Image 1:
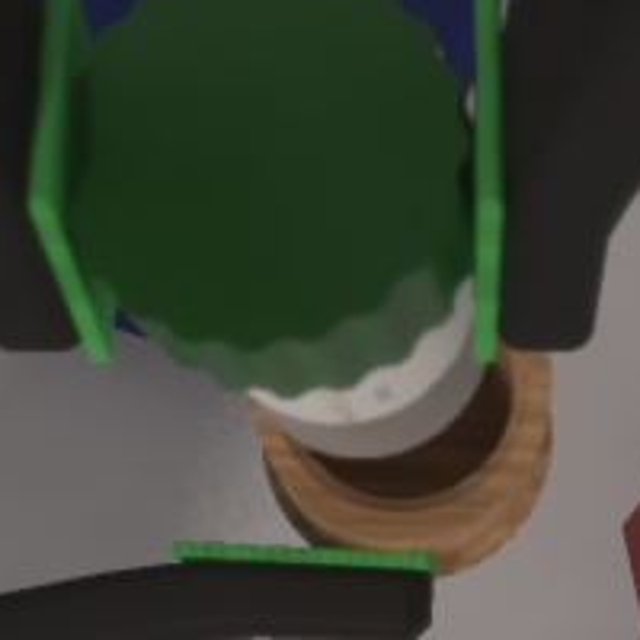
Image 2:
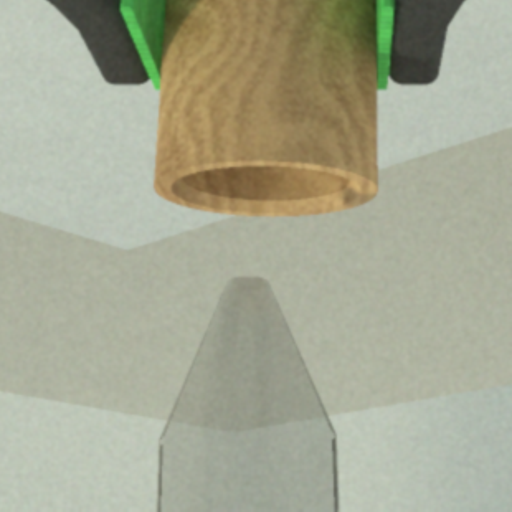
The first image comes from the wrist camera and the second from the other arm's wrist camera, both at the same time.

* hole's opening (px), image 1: (401, 384)
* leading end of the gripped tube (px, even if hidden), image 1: (393, 383)
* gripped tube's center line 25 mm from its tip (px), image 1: (352, 311)
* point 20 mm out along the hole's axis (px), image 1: (396, 343)
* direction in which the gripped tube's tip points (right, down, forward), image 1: [0.10, 0.27, 0.96]
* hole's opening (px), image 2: (266, 191)
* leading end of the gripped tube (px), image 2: (247, 282)
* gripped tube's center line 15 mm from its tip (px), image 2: (248, 409)
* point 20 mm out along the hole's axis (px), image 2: (261, 355)
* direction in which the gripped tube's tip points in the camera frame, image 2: [-0.05, -0.88, 0.47]
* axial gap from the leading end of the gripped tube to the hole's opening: 11.4 mm
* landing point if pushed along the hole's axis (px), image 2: (250, 190)
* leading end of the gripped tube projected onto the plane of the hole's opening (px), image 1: (396, 405)
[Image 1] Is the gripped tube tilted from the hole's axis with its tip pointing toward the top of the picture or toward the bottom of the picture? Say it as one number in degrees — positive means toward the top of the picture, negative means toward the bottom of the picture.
-3
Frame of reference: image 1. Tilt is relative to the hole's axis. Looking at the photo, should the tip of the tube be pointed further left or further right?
It should be pointed further left.
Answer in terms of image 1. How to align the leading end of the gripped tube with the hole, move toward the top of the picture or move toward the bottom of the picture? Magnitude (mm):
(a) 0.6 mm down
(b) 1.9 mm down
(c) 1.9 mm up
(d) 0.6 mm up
c
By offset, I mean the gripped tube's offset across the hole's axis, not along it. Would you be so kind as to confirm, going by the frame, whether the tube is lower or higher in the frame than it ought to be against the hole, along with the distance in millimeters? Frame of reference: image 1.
Lower, 1.9 mm
